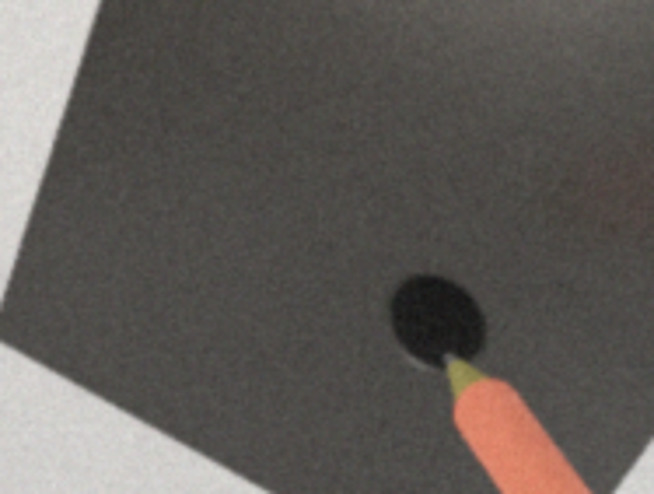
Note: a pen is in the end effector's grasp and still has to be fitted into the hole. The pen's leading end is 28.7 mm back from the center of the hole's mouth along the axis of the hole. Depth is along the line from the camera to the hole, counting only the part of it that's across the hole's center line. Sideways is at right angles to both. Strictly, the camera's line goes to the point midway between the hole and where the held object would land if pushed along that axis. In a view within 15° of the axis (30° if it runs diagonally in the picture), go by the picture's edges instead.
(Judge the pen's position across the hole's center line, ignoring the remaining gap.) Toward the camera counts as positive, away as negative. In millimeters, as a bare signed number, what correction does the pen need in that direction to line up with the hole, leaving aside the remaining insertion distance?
-10.8

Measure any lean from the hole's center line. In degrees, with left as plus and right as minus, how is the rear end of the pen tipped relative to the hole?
-28°

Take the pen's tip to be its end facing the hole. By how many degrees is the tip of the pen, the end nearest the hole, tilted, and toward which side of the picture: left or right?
28° to the left
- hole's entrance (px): (436,325)
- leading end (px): (448,356)
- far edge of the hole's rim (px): (417,362)
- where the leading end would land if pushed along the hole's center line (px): (487,275)
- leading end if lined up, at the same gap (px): (391,411)
